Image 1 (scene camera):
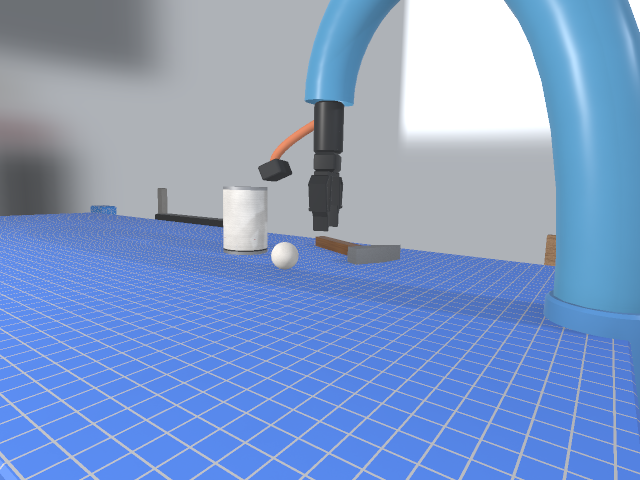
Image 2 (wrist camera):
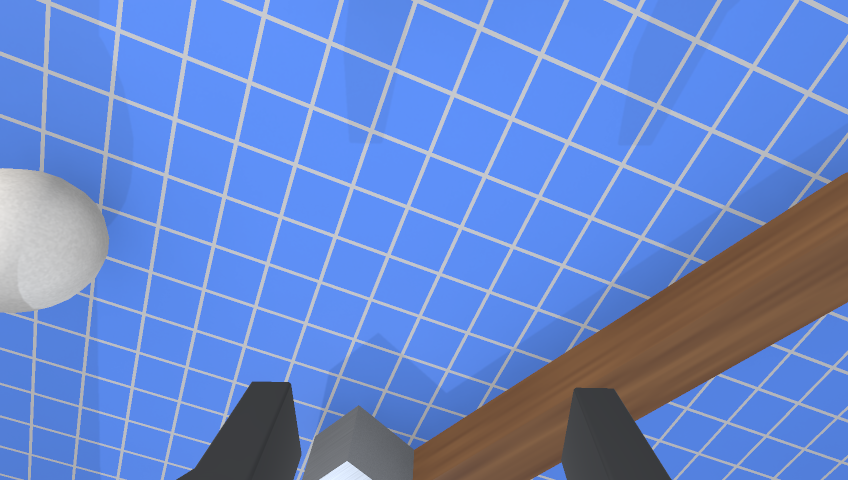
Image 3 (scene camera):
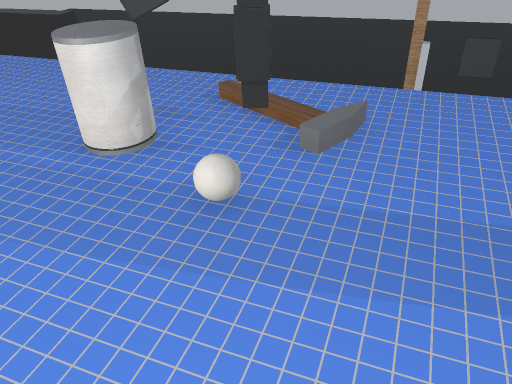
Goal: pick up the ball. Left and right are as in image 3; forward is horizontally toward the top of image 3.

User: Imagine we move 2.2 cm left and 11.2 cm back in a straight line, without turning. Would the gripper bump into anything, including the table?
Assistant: No.
